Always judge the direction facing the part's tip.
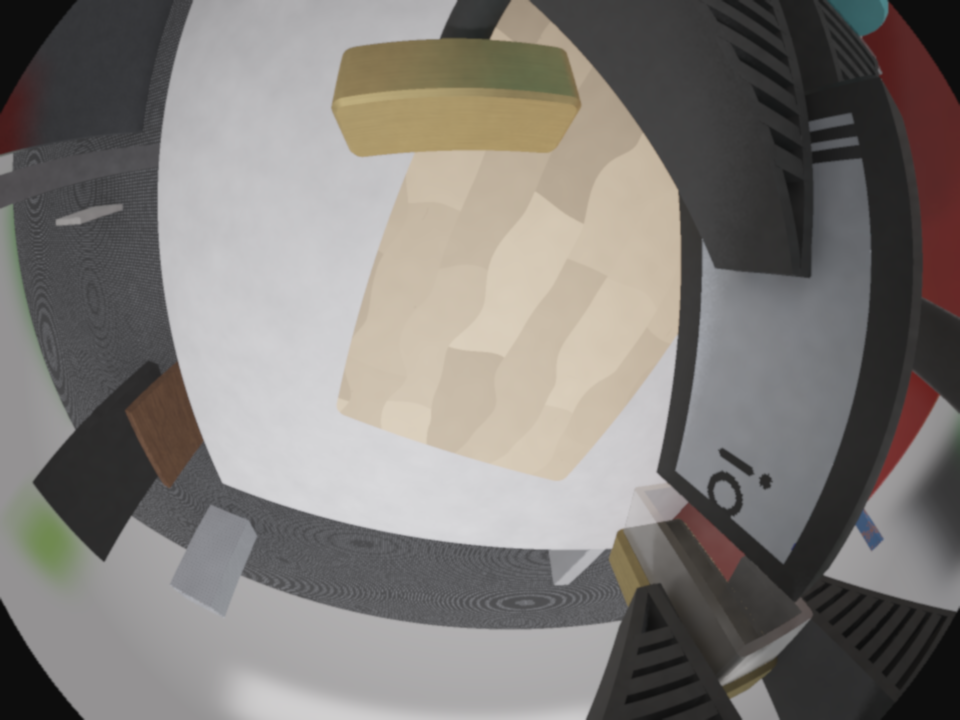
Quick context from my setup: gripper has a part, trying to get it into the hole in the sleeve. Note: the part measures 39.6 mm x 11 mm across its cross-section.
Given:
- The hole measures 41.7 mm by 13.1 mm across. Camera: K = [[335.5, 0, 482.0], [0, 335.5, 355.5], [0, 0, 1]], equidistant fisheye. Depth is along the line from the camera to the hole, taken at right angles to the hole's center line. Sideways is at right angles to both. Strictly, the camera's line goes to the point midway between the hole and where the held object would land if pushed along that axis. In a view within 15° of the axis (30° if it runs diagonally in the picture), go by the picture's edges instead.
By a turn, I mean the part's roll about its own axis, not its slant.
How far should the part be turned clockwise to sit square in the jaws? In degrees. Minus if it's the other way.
-3
